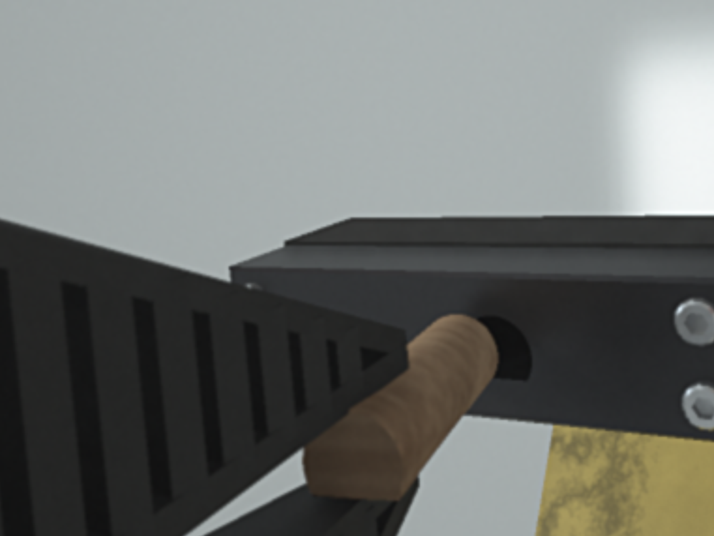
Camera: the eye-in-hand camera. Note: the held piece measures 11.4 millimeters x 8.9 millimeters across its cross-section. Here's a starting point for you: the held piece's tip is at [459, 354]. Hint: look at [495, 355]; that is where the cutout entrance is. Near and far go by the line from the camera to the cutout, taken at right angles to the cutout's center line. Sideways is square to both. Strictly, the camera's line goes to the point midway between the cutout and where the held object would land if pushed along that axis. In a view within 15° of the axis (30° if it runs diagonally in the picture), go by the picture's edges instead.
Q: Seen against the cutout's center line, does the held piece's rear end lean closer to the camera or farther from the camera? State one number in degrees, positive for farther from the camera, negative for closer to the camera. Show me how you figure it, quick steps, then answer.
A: If it were straight, the held piece would be seen about 35° from end-on
It's seen about 25° from end-on
Its rear end leans 35 - 25 = 10° closer to the camera, so its leading end points farther from the camera
So: -10
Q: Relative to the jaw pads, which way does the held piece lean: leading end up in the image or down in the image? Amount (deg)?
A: down, 3 degrees
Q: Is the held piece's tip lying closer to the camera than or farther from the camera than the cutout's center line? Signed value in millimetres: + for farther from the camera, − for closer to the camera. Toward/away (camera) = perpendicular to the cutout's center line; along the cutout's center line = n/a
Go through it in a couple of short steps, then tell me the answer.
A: Leading end at [459, 354], cutout at [495, 355]
Gap along the axis ≈ 5.5 mm
Pushed straight in, it lands at [477, 340]
Its miss has a component of 6.5 px farther from the camera
Scale that way ≈ 5.76 px/mm
Offset = 6.5 / 5.76 = 1.1 mm
So: 1.1
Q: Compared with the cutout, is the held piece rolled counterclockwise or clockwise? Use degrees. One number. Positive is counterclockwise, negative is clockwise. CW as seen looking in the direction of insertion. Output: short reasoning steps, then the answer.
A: Across its leading end, its midline runs from [457, 322] to [461, 385]
Matched to the cutout, that would run from [456, 322] to [461, 385]
So it's rolled about 0°
So: 0
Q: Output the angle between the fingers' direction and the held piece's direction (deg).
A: 19 degrees
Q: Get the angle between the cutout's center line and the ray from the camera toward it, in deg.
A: 34 degrees
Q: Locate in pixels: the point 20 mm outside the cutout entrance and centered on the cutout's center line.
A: [425, 413]
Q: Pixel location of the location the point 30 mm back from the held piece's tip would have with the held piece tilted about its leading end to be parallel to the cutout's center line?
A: [329, 453]
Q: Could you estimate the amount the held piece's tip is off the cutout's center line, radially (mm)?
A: 3.5 mm
